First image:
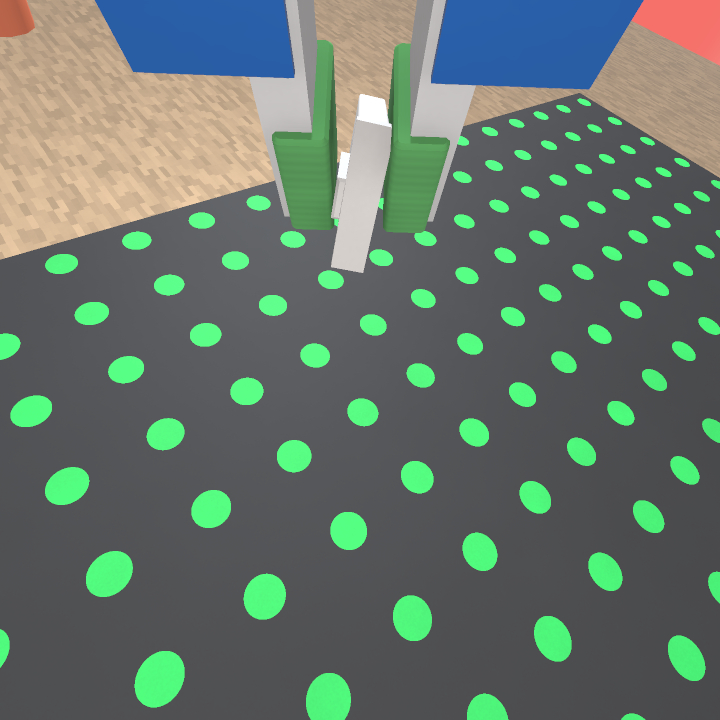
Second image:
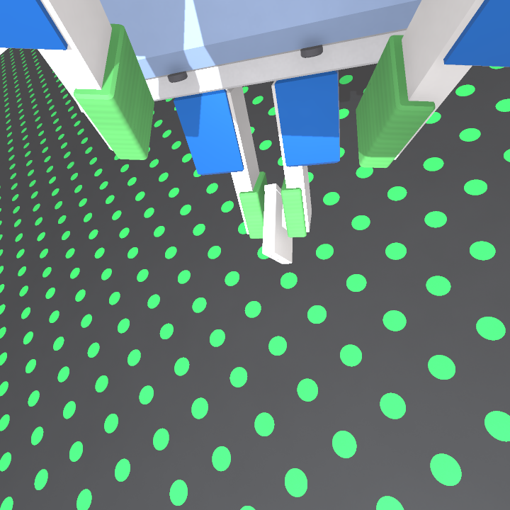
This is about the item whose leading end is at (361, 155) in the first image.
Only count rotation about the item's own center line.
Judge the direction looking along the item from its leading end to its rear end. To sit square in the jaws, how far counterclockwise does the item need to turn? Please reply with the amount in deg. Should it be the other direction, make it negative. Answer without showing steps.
-10
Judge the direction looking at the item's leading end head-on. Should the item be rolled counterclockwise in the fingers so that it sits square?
No
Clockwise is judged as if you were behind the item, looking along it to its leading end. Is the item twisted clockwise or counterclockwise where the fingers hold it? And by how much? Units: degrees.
Clockwise, 10°
